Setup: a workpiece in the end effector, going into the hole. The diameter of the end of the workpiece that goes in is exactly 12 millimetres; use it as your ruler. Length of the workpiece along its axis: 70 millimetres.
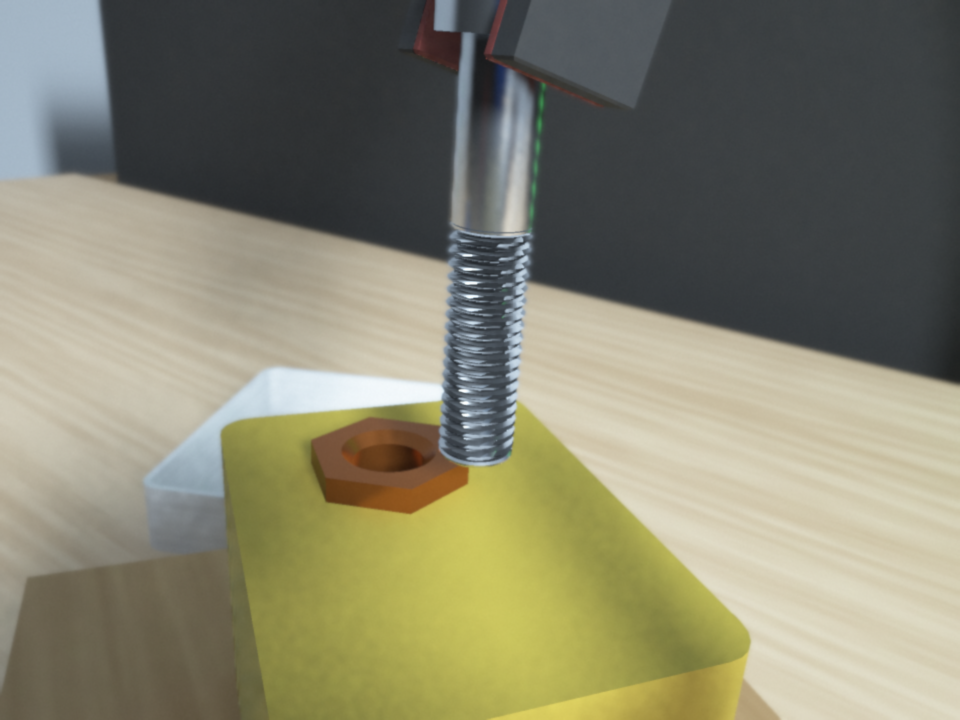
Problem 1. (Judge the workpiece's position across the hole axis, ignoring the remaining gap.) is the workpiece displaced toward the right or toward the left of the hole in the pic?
toward the right

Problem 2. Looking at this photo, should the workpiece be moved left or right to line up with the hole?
It should be moved left.

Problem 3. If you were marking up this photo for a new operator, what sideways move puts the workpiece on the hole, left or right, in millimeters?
Left, 14.4 mm

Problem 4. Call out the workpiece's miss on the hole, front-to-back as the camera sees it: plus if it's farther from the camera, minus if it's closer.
-16.4 mm

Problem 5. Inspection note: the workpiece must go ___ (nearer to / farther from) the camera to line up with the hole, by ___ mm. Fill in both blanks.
Farther from, 16.4 mm
